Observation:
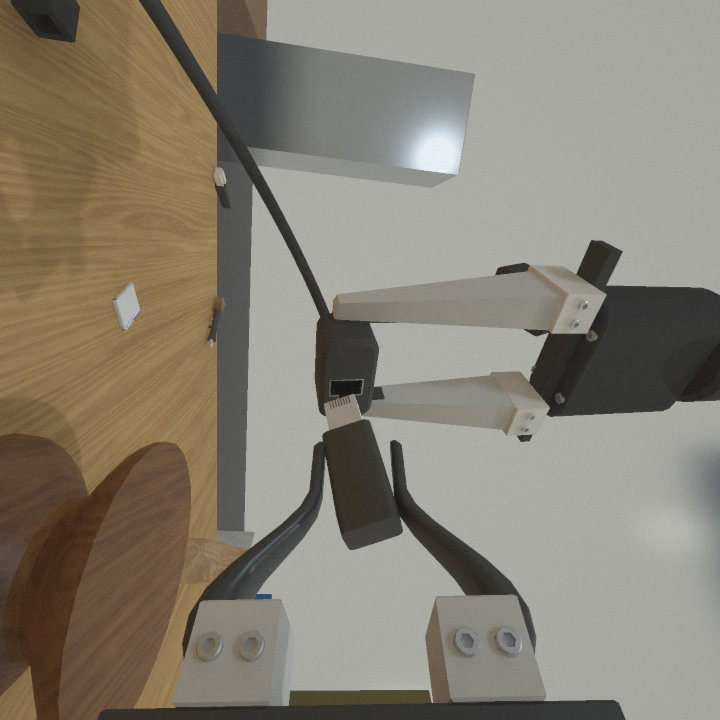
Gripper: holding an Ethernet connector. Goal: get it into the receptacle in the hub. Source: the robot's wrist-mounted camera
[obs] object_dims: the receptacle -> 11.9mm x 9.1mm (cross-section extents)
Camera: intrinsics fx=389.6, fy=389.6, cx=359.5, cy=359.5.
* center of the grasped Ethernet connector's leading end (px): (341, 404)
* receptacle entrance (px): (346, 387)
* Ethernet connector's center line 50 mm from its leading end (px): (372, 532)
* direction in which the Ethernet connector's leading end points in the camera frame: [-0.21, -0.61, 0.76]
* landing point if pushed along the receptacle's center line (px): (339, 393)
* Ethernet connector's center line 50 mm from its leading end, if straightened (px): (366, 529)
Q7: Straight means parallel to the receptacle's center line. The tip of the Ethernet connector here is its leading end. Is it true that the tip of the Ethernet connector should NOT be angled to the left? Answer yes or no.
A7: yes
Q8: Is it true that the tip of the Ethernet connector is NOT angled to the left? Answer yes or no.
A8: no
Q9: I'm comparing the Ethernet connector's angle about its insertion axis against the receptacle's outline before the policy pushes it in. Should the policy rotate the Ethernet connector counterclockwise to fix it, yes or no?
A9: No.
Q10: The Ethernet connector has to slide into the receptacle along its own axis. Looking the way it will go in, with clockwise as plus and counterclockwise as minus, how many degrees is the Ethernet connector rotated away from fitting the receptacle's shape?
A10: -20°
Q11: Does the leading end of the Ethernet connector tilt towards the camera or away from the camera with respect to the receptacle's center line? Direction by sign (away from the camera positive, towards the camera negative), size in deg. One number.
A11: -3
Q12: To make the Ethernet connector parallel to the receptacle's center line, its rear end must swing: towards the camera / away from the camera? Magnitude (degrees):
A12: towards, 3°
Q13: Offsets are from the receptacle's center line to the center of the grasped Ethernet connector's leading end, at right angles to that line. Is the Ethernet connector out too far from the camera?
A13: Yes
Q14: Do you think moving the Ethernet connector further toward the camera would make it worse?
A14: No
